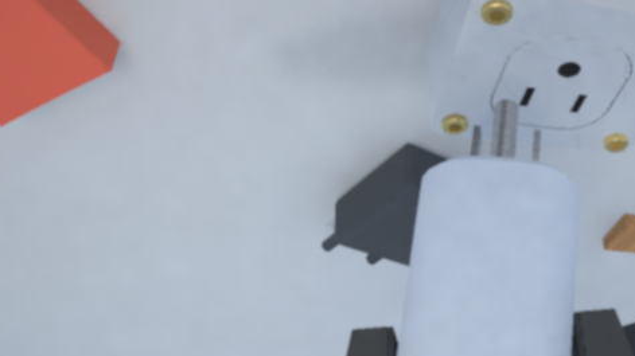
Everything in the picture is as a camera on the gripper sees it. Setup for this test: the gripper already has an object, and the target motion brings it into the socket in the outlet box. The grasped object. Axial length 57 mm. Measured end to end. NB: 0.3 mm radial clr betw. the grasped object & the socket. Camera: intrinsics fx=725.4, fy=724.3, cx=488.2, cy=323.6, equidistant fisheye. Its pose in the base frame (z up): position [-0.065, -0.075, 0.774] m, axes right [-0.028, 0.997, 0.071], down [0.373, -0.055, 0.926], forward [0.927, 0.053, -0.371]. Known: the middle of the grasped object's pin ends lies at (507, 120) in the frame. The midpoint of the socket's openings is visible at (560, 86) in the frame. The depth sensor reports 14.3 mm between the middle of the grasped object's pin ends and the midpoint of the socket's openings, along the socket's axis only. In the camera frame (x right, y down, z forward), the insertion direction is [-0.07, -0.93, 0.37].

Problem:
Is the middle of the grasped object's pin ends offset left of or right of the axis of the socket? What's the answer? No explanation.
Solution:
left
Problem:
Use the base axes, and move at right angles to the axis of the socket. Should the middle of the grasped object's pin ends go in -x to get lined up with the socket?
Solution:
no
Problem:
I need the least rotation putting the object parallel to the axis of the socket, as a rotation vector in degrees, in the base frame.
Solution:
[-9, -3, 0]
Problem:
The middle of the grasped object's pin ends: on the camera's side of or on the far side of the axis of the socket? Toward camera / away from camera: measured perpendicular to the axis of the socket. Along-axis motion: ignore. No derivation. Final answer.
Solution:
camera's side
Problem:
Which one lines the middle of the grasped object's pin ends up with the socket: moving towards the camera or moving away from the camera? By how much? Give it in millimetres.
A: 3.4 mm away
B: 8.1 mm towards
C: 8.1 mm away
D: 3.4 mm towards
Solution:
C
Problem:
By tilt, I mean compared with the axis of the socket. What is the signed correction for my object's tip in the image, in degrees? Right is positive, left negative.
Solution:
-10°
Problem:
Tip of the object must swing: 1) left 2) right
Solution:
1
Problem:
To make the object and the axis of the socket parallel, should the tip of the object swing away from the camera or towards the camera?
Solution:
away
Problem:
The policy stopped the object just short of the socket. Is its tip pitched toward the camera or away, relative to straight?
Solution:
Its tip is pitched toward the camera.
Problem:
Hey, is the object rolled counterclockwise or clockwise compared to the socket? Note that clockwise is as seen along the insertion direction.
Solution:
counterclockwise
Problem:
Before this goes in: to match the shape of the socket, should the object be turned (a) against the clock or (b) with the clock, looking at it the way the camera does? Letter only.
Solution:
b
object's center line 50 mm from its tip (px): (485, 351)
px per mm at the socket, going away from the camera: 2.8
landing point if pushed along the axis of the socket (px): (502, 70)
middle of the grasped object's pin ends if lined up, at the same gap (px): (568, 135)
